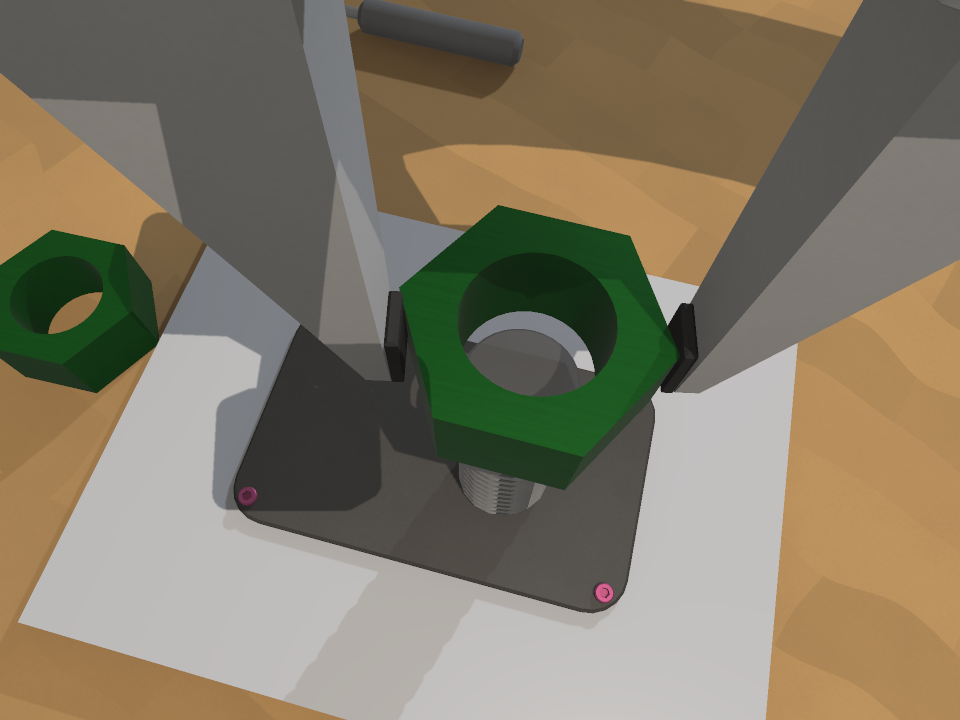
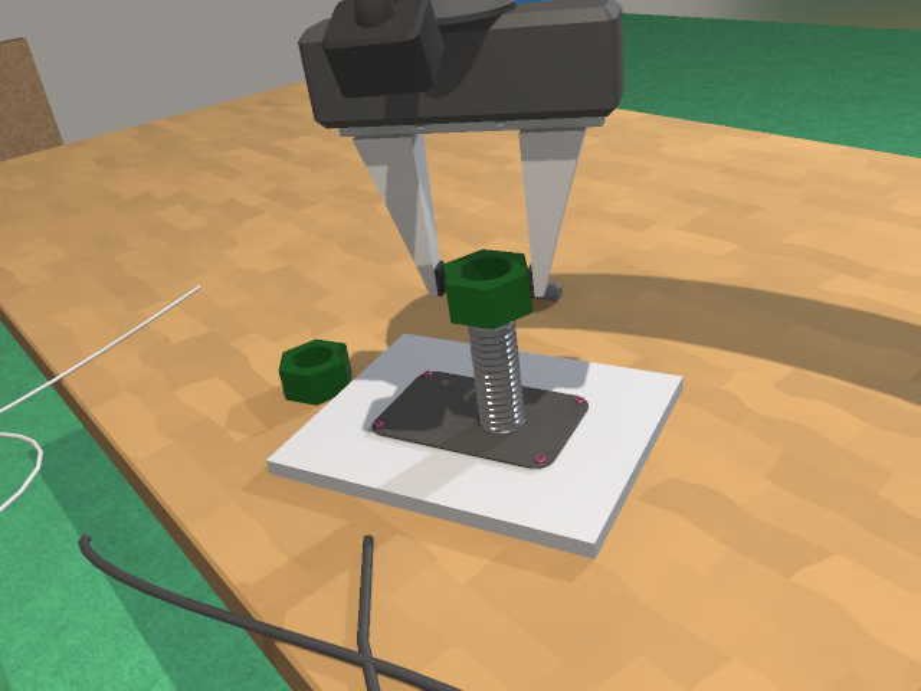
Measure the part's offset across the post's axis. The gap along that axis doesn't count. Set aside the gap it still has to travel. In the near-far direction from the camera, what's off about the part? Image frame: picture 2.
It's too near the camera.

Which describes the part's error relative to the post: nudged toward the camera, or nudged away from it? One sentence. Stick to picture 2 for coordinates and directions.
It's nudged toward the camera.
